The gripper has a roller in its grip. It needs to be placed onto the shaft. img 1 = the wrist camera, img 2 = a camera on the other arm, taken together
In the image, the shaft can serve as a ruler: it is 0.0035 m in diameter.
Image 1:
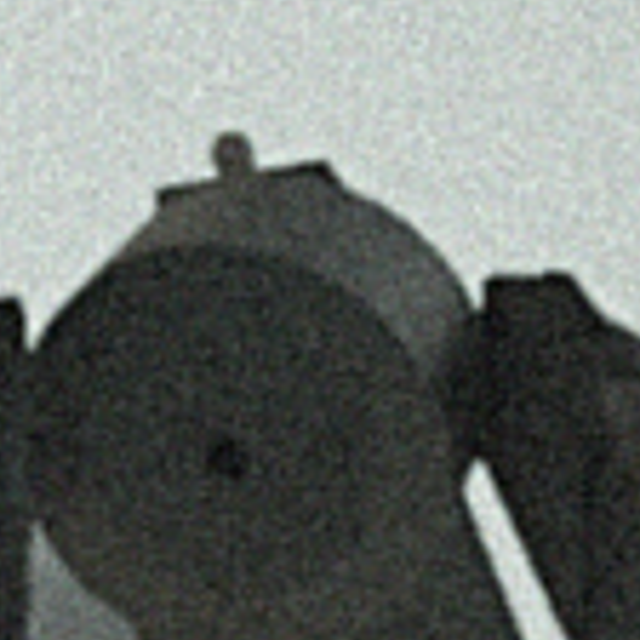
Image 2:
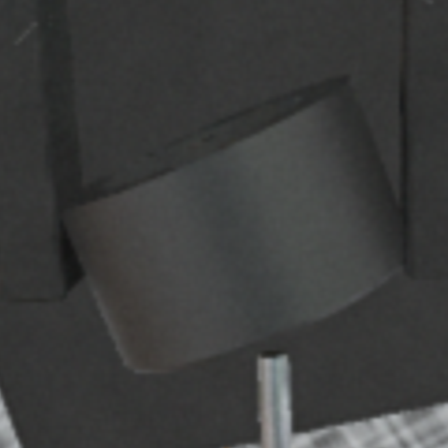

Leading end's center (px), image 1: [286, 366]
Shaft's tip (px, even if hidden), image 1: [285, 344]
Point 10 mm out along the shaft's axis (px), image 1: [296, 383]
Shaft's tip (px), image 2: [272, 354]
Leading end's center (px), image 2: [266, 308]
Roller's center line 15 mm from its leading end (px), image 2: [216, 184]
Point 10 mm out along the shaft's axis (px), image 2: [268, 267]
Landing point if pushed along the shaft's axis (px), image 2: [268, 354]
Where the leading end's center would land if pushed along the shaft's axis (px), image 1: [281, 346]
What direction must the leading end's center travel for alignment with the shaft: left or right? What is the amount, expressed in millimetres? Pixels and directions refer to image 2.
Right, 0.4 mm
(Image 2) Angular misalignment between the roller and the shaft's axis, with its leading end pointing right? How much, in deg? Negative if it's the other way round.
19
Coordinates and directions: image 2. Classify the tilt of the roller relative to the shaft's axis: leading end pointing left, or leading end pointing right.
Right
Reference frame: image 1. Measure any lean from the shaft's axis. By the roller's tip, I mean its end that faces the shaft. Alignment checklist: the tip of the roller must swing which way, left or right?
left
